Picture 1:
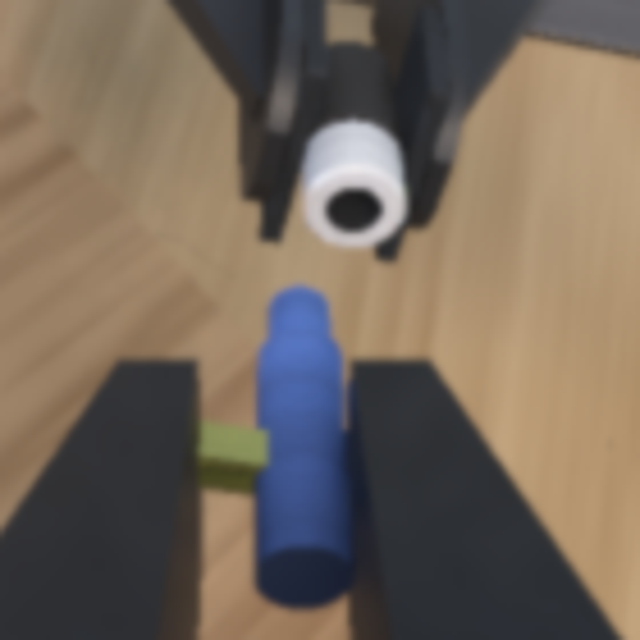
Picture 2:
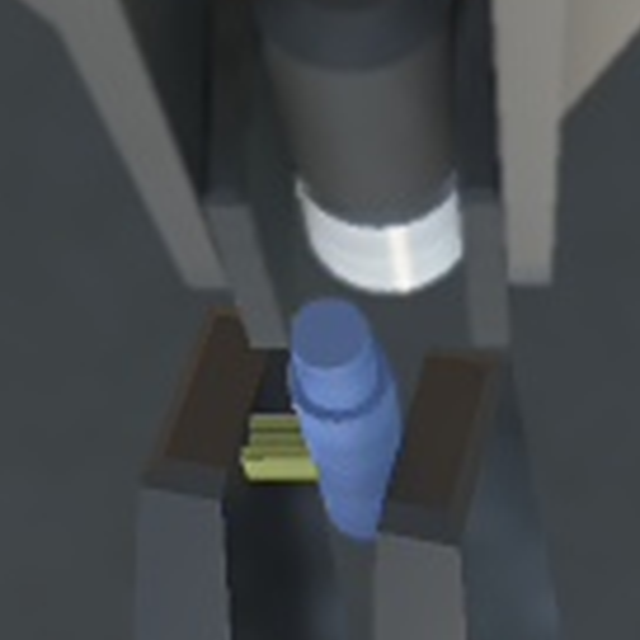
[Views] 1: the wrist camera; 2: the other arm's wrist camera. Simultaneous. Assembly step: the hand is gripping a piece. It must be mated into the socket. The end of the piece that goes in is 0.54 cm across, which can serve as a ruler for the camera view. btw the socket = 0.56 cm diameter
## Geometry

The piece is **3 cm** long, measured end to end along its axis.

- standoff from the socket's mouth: 15.3 mm
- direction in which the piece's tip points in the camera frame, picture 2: [0.01, -0.24, -0.97]
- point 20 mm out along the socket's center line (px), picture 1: [362, 354]
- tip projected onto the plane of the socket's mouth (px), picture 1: [297, 201]
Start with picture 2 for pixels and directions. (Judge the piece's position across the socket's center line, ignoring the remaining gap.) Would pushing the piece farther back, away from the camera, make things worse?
Yes
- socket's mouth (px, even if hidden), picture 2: [391, 217]
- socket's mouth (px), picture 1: [353, 210]
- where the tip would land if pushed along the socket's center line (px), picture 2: [297, 217]
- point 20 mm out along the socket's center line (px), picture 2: [415, 364]
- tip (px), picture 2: [327, 333]
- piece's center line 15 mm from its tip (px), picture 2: [351, 423]
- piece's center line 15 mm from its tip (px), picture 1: [301, 432]
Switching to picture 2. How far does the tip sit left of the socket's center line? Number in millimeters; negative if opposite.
5.3
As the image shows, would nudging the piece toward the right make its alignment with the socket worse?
No
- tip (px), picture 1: [299, 308]
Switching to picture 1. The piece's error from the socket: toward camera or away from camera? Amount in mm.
Toward camera, 1.3 mm.
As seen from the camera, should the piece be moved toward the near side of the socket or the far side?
far
